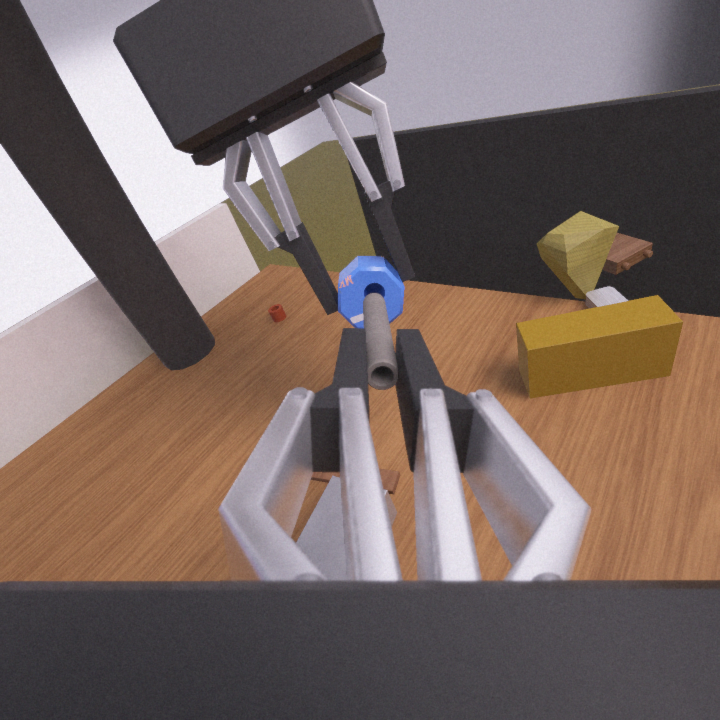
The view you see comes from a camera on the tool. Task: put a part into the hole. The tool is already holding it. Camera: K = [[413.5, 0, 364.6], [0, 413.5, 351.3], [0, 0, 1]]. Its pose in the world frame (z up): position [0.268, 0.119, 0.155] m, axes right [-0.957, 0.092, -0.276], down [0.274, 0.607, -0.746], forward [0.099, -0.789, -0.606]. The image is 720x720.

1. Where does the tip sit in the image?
(374, 303)
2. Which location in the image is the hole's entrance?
(374, 293)
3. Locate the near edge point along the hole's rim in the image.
(373, 282)
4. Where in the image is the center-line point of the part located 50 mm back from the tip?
(378, 338)
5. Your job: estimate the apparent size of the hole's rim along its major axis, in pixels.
21 px
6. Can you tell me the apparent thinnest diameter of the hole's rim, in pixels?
21 px
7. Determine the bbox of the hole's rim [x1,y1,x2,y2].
[363, 282, 385, 303]
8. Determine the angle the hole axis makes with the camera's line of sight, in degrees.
17.4°
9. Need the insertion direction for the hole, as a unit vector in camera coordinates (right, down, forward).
[-0.02, -0.43, 0.90]
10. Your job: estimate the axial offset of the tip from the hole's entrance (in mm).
27 mm
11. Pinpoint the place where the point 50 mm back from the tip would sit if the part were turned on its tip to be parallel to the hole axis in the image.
(378, 338)
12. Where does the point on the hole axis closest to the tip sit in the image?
(376, 307)
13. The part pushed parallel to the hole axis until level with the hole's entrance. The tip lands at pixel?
(372, 289)
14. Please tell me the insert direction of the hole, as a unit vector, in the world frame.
[-0.01, -0.97, -0.22]
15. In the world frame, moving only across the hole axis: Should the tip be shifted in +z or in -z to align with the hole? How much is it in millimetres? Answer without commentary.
-z, 2 mm
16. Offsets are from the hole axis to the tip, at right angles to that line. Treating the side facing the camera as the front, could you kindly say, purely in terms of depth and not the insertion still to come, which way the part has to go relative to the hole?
Toward the back
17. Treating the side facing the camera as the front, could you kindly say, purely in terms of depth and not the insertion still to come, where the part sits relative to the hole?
In front of it
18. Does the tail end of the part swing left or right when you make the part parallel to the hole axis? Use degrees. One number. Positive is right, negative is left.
0.0
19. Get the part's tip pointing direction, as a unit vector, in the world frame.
[-0.01, -0.97, -0.22]
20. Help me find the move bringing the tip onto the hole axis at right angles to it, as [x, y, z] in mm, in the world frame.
[-0.6, 0.6, -2.4]
